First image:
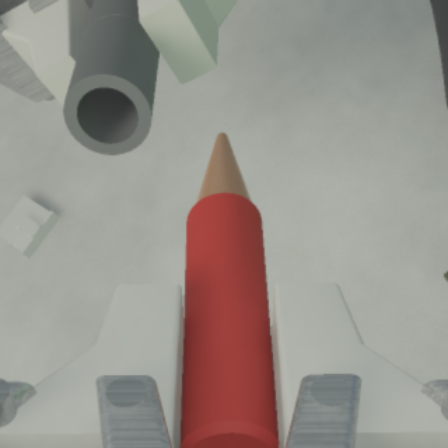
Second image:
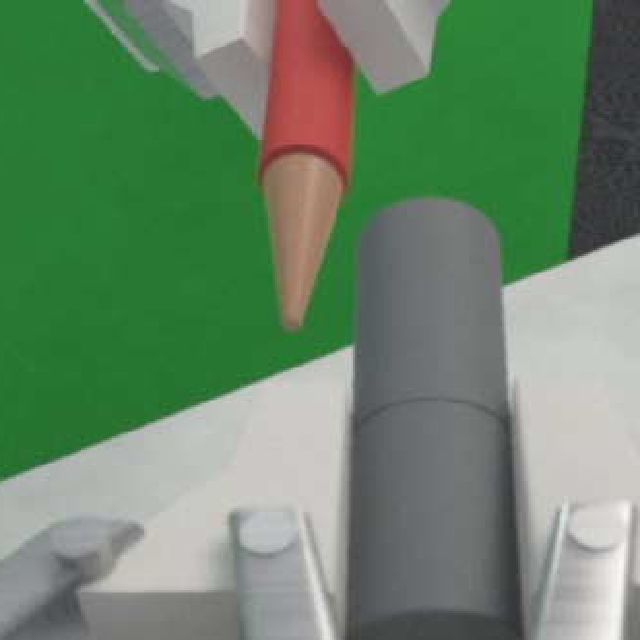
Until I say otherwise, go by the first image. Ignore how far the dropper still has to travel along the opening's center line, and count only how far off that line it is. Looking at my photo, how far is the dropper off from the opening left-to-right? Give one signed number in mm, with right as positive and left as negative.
+21 mm
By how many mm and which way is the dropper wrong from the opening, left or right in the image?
21 mm right
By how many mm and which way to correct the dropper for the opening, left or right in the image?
21 mm left
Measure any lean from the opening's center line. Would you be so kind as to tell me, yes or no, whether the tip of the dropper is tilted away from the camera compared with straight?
No
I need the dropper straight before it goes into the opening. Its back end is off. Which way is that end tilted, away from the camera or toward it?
Away from the camera.
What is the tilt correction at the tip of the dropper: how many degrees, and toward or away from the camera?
2° away from the camera
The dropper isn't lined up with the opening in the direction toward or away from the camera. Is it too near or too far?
Too far
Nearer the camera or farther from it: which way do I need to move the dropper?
Nearer the camera.
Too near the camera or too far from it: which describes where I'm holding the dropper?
Too far from it.
